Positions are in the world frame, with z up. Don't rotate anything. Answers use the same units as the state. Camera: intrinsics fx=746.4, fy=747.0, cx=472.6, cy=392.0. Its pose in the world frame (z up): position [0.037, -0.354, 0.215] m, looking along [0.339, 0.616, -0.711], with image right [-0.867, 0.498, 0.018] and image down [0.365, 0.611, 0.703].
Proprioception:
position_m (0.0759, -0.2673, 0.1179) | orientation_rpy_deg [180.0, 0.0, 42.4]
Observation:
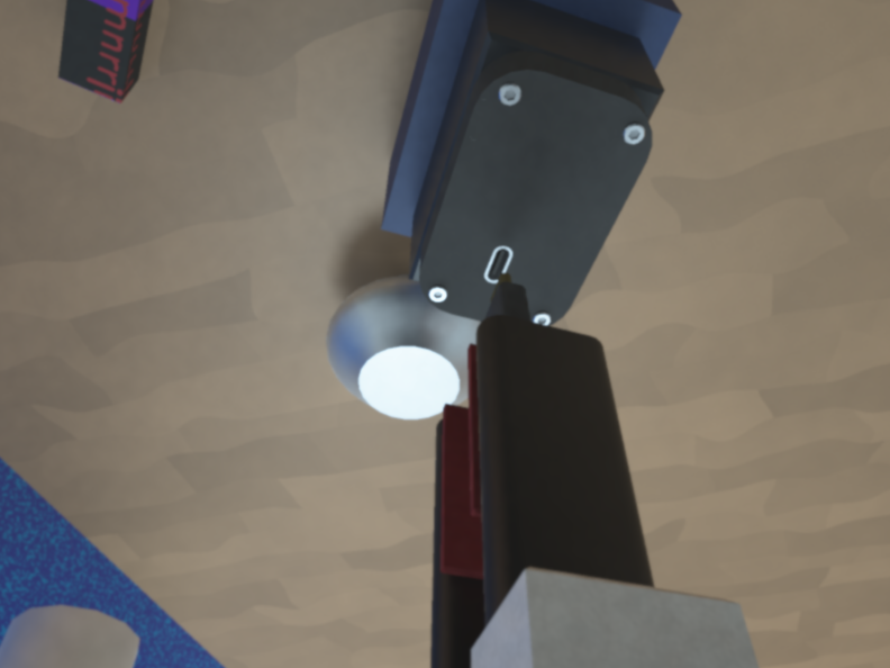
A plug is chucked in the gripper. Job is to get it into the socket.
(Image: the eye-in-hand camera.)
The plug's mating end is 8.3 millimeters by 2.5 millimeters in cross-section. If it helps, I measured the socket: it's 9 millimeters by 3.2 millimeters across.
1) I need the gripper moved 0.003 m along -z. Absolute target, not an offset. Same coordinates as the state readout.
(0.0759, -0.2673, 0.1149)
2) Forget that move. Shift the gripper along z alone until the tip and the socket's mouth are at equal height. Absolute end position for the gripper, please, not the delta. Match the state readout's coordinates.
(0.0759, -0.2673, 0.1072)
